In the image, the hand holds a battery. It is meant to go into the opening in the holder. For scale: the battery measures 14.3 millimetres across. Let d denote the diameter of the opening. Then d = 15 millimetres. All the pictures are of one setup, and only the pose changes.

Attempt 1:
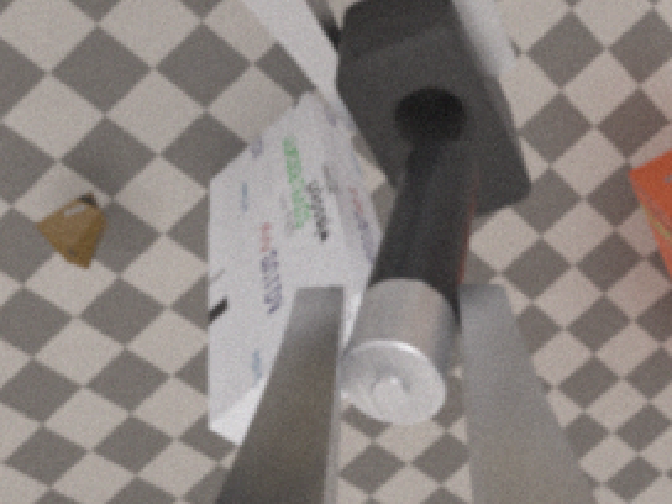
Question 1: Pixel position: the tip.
(442, 171)

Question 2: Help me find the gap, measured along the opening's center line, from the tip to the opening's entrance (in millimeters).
13.0 mm

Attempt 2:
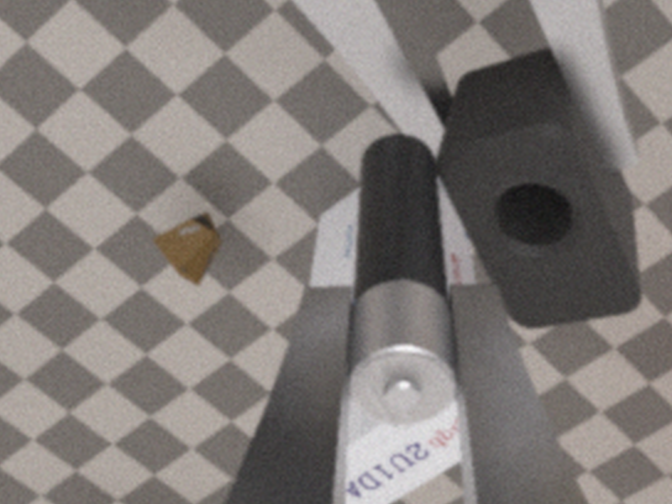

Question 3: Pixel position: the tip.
(398, 164)

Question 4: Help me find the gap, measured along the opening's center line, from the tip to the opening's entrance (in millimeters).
1.6 mm

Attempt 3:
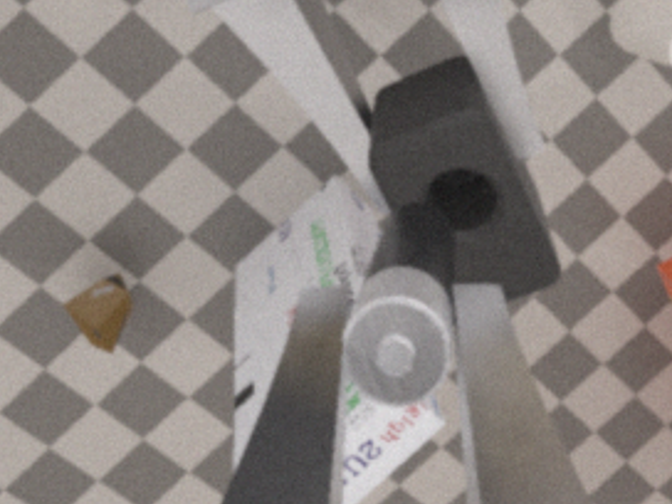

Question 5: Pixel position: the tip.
(418, 239)

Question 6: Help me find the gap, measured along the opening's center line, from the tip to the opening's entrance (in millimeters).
12.3 mm

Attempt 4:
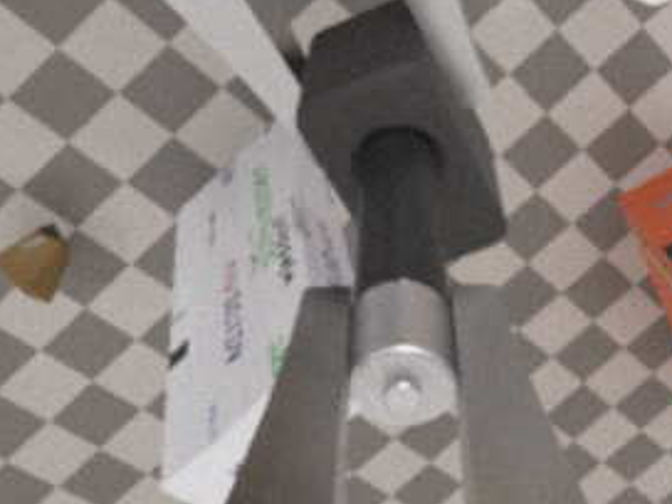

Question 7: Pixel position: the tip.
(398, 164)

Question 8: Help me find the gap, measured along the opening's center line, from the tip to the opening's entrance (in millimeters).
0.2 mm
